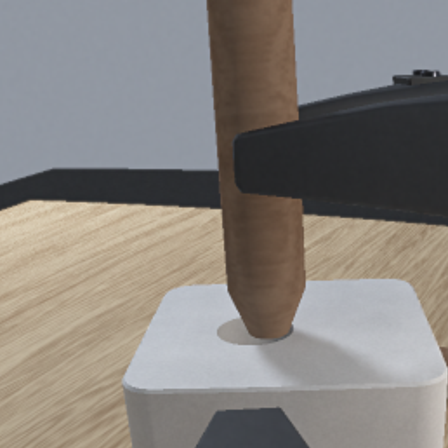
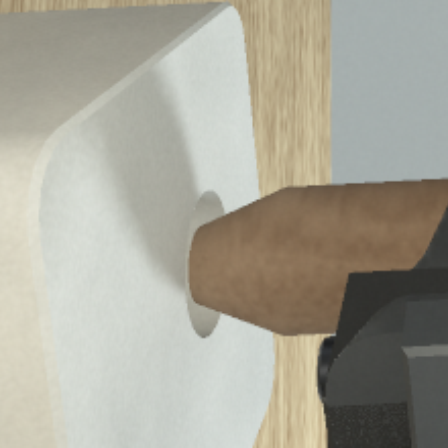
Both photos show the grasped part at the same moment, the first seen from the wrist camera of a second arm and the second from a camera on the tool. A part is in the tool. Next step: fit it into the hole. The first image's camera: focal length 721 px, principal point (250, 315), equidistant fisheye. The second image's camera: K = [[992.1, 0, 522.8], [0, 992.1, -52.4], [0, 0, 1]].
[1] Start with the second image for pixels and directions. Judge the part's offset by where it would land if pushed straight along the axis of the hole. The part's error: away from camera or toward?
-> Toward the camera.
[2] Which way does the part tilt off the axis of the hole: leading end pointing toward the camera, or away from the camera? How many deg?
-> 0 deg
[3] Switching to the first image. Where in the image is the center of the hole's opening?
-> (255, 329)
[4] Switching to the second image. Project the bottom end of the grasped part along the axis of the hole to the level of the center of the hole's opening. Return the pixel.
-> (199, 264)
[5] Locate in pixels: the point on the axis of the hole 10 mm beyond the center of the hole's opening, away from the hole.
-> (271, 259)
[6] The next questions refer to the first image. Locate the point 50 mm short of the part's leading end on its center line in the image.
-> (259, 158)
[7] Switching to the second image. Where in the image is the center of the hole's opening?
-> (208, 262)
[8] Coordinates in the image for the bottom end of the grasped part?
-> (200, 264)
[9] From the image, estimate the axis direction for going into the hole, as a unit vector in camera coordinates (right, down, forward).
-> [-1.00, 0.05, -0.01]
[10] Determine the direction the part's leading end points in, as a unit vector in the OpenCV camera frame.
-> [-1.00, 0.05, -0.01]
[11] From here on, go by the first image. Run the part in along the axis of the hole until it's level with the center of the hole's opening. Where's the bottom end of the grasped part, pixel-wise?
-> (268, 331)
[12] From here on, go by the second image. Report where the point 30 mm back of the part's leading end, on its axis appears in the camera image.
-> (393, 254)
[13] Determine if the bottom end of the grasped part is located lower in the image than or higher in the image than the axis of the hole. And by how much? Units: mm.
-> 0 mm
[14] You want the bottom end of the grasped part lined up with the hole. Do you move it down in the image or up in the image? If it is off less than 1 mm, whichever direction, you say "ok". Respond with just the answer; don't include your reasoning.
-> ok
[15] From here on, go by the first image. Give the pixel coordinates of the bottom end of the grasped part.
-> (268, 331)
